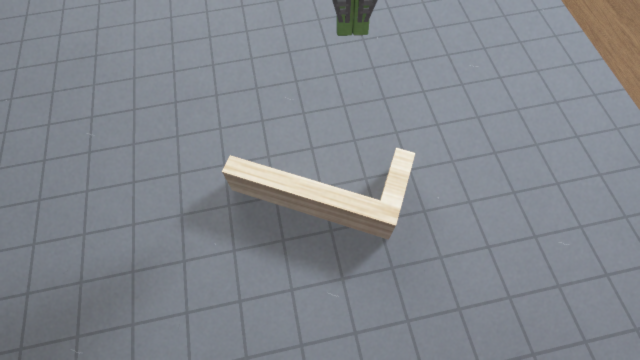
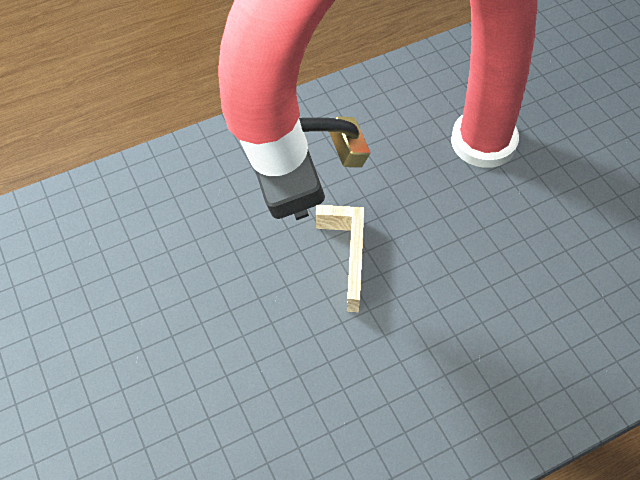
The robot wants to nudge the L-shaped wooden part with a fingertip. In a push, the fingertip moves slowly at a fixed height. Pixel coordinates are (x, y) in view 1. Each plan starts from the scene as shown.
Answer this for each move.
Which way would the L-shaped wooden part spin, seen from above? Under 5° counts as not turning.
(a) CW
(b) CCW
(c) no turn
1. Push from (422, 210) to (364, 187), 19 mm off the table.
b
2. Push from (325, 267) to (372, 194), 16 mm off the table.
b
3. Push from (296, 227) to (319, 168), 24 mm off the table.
a
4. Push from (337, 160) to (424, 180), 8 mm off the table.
a
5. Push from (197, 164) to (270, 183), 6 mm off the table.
c
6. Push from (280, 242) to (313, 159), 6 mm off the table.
a
